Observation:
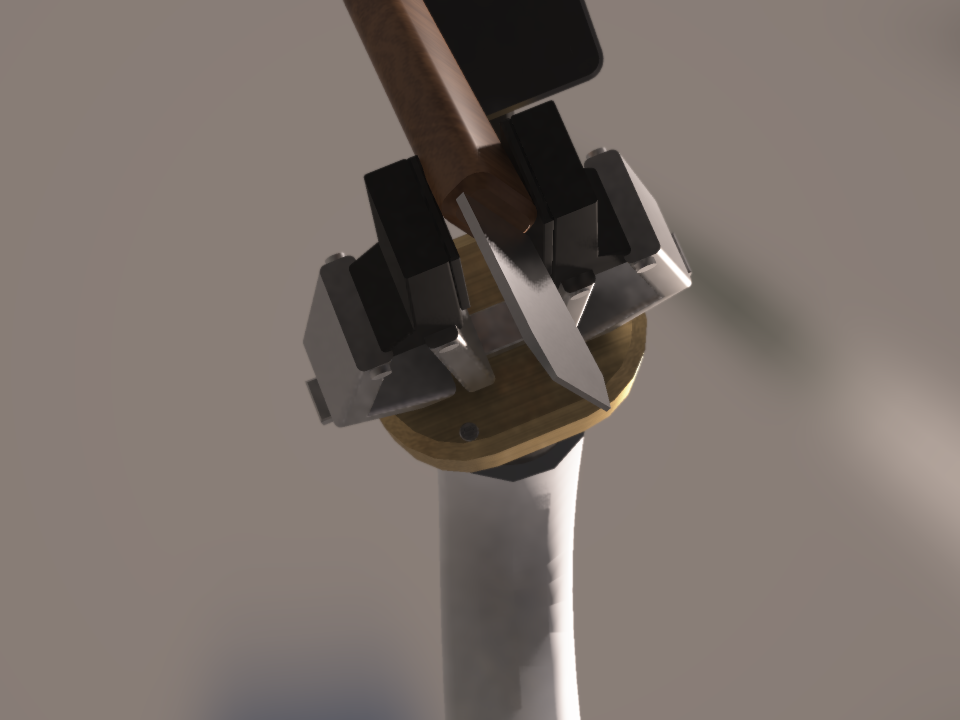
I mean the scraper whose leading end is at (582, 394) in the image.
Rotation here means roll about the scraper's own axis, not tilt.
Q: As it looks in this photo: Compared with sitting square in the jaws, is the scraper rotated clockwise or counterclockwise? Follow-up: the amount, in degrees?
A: 30° counterclockwise

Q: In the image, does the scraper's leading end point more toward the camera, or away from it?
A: toward
